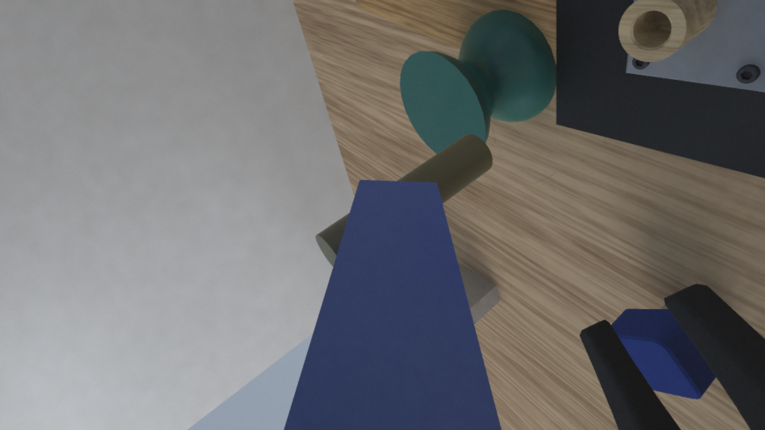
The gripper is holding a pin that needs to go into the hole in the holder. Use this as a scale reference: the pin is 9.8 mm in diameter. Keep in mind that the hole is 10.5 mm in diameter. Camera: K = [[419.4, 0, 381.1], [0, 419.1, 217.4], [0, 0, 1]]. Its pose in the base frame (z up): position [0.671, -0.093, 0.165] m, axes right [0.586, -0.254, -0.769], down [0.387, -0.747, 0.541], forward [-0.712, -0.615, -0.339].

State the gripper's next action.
It's lined up and straight, so push it straight in.
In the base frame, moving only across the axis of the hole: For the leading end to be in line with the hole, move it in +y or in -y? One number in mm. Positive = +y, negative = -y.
-0.1
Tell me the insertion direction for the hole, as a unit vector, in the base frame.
[0.00, 0.00, -1.00]
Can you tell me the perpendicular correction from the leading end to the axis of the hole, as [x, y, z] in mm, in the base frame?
[0.0, -0.1, 0.0]
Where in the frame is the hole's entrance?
x=650, y=30
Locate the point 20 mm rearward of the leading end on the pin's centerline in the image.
x=411, y=198
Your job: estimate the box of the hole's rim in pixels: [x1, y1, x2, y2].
[631, 11, 670, 48]
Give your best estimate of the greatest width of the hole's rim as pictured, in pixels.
39
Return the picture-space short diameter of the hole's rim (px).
36
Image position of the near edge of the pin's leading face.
x=487, y=145
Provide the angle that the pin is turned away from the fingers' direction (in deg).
48
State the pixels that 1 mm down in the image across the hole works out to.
3.5
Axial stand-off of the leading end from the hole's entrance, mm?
72.5 mm
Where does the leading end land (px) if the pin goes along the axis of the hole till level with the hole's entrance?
x=650, y=30
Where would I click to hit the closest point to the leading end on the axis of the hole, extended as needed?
x=476, y=153
